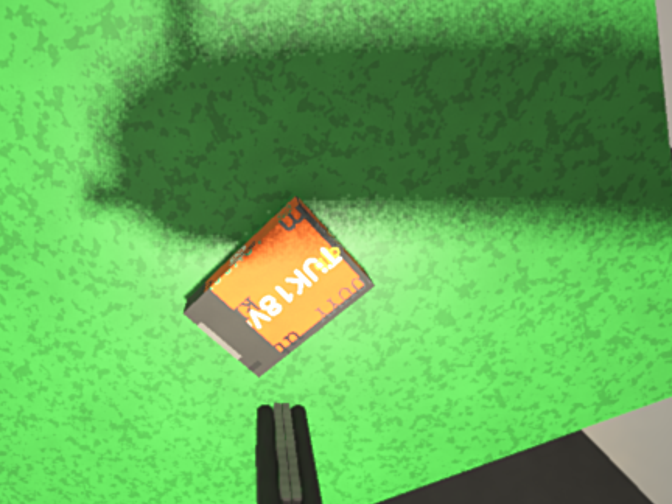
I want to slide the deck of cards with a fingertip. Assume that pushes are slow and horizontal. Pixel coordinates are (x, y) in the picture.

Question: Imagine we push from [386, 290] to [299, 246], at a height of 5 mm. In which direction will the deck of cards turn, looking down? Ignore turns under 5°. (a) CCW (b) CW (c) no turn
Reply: a
